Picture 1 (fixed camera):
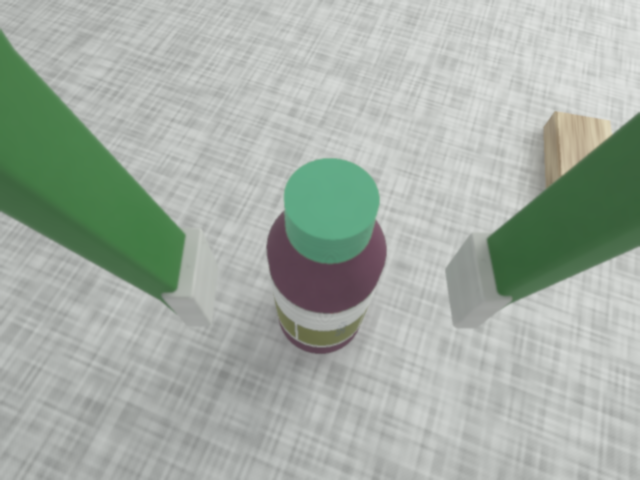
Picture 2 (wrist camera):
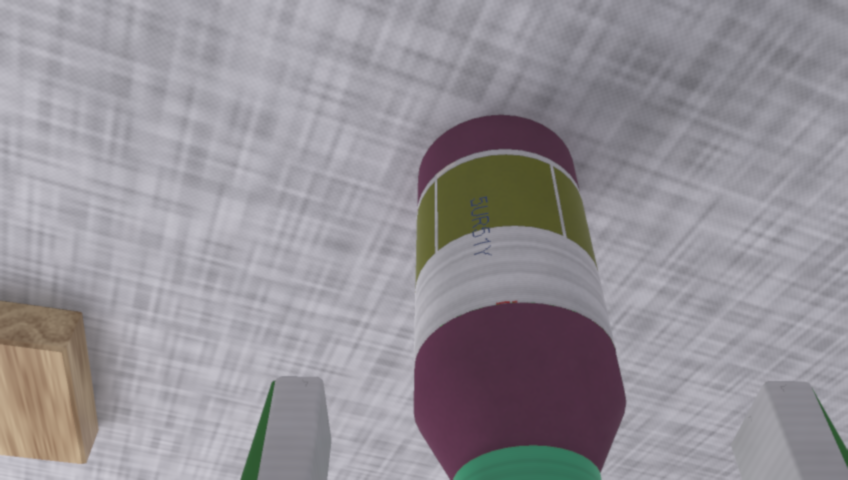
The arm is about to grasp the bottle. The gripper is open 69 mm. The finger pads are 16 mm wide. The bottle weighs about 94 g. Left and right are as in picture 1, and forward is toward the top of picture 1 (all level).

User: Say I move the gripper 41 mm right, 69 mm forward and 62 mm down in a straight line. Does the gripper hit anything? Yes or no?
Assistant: Yes
